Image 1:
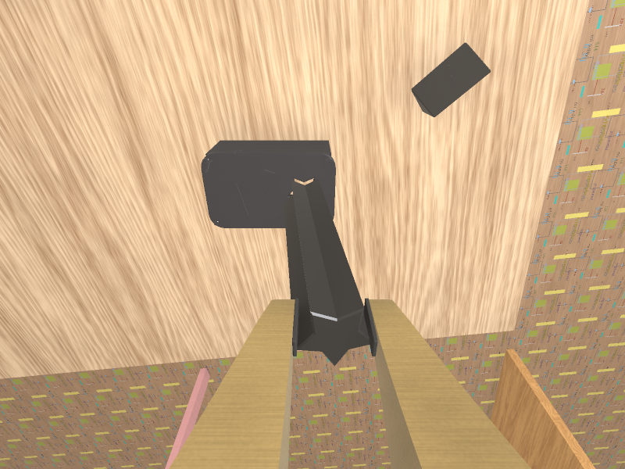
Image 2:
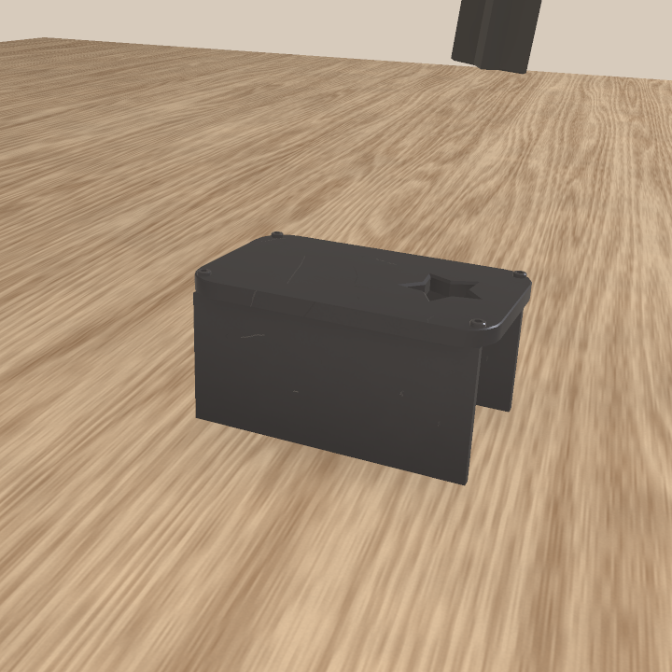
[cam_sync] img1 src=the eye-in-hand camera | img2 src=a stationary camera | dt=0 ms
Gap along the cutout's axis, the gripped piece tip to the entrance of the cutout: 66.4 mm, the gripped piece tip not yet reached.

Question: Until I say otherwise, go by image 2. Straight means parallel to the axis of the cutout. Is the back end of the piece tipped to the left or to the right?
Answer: right

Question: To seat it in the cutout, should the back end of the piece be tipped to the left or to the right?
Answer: left

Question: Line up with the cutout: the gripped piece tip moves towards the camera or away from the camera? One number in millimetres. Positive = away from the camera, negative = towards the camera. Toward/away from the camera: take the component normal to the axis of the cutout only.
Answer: -21.8

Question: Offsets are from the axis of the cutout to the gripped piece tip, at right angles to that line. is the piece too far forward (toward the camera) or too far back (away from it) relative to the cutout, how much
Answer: too far back, 21.8 mm

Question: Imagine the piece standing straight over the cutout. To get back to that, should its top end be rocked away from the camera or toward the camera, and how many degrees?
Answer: Away from the camera, 2 degrees.

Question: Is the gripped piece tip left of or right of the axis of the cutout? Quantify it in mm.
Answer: Right, 8.3 mm

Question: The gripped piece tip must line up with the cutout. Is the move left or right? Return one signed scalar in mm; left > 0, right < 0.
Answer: 8.3

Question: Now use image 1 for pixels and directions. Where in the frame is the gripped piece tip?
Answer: [304, 196]

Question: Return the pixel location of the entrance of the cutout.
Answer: [303, 191]

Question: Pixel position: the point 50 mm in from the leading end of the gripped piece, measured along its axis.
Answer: [314, 241]

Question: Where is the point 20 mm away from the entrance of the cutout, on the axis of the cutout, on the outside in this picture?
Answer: [303, 201]

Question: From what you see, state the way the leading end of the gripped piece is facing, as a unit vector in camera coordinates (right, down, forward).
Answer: [-0.11, -0.49, 0.87]

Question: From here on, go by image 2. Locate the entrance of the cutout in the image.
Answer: [443, 287]

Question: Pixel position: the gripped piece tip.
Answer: [490, 66]

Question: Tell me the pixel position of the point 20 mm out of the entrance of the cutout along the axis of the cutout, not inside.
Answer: [448, 226]

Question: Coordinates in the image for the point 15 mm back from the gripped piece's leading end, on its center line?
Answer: [501, 16]

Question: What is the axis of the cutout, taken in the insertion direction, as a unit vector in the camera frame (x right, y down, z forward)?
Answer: [-0.04, 0.93, 0.38]

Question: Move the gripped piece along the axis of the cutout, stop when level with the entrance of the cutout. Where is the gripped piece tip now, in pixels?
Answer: [470, 269]

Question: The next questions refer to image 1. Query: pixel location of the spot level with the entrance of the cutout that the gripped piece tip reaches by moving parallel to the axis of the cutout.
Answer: [306, 162]

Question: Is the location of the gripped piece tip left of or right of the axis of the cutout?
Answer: Right

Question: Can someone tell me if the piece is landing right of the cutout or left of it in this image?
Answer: It's landing right of it.

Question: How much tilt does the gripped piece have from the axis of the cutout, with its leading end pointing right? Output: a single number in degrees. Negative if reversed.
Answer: -6
